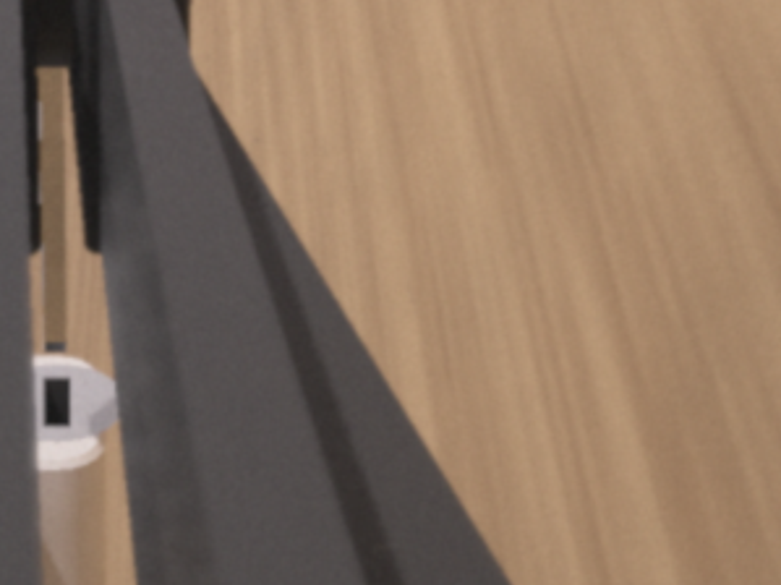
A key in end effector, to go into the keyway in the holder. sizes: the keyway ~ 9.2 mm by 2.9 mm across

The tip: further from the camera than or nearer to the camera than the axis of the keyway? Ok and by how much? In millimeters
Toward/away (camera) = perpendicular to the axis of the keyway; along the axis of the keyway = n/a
nearer, 6.5 mm
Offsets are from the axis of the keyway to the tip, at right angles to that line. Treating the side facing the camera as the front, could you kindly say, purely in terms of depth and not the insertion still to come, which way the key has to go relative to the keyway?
Toward the back
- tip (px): (54, 345)
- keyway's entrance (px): (56, 401)
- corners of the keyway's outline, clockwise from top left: (43, 377), (70, 377), (70, 426), (42, 426)
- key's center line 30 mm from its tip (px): (50, 68)
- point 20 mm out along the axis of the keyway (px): (54, 233)
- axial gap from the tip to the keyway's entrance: 10.8 mm
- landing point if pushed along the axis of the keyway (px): (56, 437)
